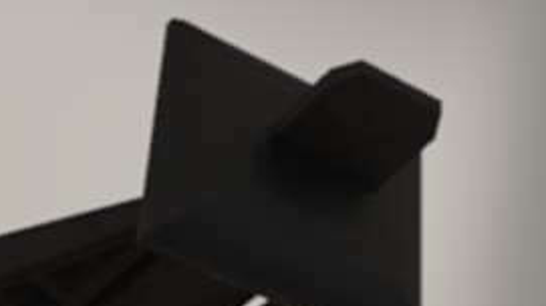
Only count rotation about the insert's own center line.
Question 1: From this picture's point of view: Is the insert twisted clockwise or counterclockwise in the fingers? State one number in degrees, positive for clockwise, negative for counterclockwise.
-19

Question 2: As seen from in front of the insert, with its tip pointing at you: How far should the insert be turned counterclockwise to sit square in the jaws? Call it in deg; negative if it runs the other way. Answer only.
-19

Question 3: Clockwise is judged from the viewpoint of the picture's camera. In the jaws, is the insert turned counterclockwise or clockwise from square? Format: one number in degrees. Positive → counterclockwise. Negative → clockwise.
19

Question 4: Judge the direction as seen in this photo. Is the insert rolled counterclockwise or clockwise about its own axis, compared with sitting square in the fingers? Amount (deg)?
19° counterclockwise
